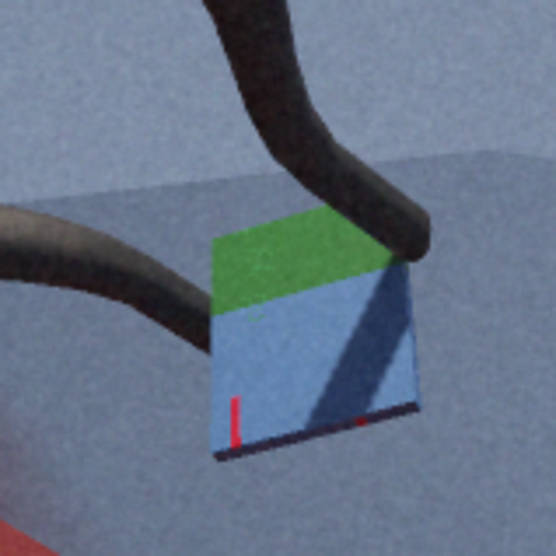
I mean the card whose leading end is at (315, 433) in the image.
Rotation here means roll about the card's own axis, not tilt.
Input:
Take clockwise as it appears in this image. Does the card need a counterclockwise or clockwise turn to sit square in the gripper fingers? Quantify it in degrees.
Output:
counterclockwise, 20°
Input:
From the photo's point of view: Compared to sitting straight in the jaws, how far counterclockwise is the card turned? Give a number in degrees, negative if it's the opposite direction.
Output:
-20
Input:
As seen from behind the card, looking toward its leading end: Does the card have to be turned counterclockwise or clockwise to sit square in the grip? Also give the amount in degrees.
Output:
clockwise, 20°
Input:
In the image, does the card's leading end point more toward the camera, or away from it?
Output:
toward
